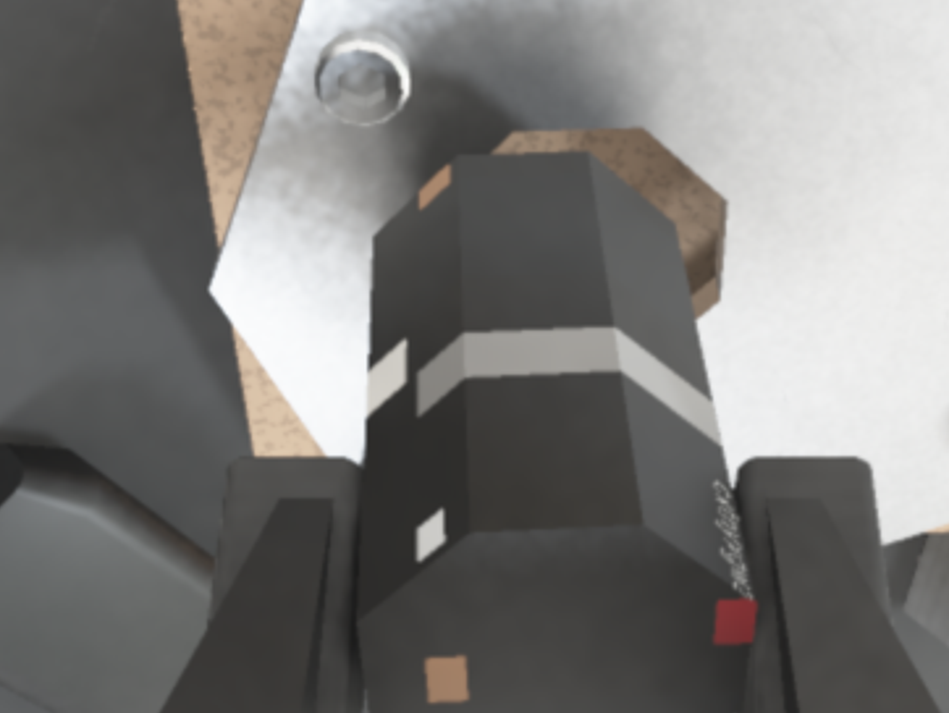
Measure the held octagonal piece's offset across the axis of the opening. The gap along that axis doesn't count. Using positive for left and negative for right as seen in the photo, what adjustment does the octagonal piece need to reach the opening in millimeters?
-4.2 mm
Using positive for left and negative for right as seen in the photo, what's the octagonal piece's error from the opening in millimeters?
+4.2 mm
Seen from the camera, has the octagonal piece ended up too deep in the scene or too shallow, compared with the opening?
Too shallow
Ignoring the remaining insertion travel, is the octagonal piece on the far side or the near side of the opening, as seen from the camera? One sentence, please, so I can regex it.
It is on the near side.
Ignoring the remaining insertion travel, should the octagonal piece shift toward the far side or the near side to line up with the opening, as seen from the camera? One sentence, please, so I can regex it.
It should shift toward the far side.
